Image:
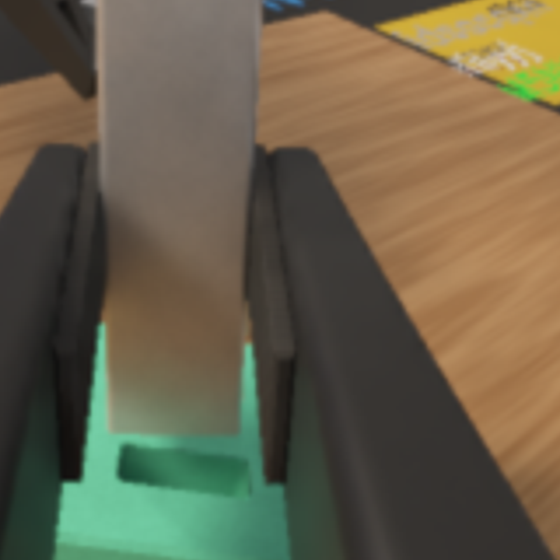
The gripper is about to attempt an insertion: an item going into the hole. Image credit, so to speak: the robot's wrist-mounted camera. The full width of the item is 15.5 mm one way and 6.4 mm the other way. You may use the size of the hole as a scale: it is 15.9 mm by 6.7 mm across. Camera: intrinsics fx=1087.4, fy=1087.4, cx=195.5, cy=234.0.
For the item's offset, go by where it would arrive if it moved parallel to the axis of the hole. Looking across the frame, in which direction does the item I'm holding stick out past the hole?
To the left.

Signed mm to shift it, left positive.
-2.4 mm

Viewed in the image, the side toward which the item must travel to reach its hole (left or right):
Right

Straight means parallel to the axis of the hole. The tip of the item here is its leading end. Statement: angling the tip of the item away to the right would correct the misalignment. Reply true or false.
false

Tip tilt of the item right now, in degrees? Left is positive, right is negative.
-8°
